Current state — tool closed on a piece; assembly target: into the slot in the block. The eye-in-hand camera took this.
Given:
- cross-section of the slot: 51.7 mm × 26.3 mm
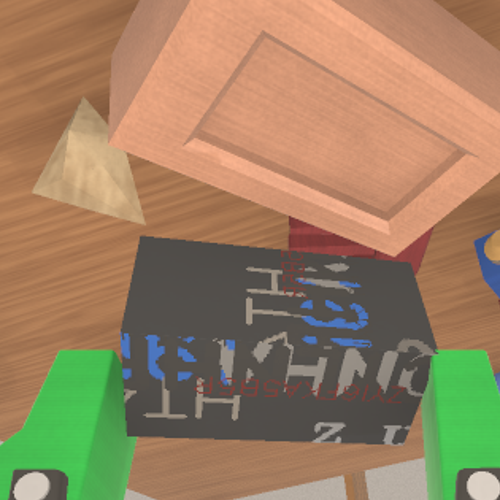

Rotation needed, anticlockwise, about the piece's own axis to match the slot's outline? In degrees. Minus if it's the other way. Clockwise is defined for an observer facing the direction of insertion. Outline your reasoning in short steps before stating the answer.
Across its leading end, its midline runs from (142, 289) to (395, 310)
Matched to the slot, that would run from (154, 243) to (373, 346)
So it's rolled about 25° anticlockwise
Final answer: -25
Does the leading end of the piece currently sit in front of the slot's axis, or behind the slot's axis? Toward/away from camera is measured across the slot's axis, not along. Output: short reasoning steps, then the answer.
Leading end at (274, 300), slot at (339, 153)
Gap along the axis ≈ 30.5 mm
Pushed straight in, it lands at (263, 179)
Its miss has a component of 17.1 px away from the viewer
Scale that way ≈ 3.44 px/mm
Offset = 17.1 / 3.44 = 5.0 mm
Final answer: Behind
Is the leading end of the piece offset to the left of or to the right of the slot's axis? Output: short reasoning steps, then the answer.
Leading end at (274, 300), slot at (339, 153)
Gap along the axis ≈ 30.5 mm
Pushed straight in, it lands at (263, 179)
Its miss has a component of 78.9 px to the left
Scale that way ≈ 4.76 px/mm
Offset = 78.9 / 4.76 = 16.6 mm
Final answer: Left
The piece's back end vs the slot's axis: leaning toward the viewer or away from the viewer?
Toward
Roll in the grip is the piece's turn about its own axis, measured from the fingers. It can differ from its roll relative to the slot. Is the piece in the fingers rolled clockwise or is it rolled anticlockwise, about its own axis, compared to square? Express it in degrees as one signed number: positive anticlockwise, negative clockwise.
-11
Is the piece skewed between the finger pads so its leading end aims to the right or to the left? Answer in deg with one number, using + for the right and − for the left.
-7
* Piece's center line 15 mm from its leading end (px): (277, 353)
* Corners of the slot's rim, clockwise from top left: (266, 44), (468, 160), (389, 228), (195, 145)
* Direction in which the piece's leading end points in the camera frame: [-0.12, -0.70, 0.70]
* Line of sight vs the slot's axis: 46 degrees
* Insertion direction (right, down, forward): [-0.14, -0.89, 0.44]
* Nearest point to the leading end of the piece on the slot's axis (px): (359, 274)
